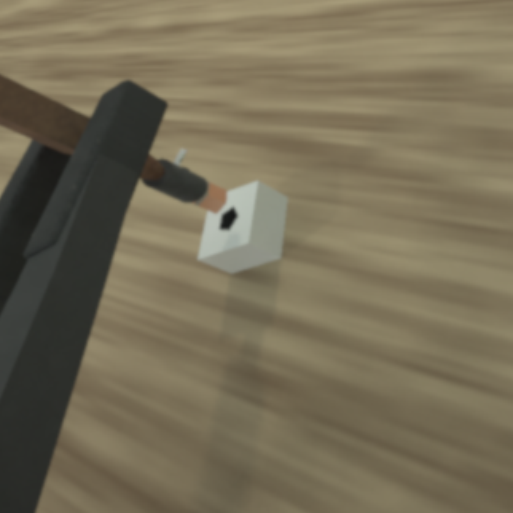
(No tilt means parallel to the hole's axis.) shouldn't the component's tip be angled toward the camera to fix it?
no

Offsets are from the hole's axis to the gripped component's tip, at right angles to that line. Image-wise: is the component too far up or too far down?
Too far up

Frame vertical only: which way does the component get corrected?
Toward the bottom

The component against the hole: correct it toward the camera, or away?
away

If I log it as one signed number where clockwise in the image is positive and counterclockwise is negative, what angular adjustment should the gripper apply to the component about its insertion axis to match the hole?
-25°

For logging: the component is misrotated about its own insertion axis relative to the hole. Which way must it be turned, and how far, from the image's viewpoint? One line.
counterclockwise 25 degrees
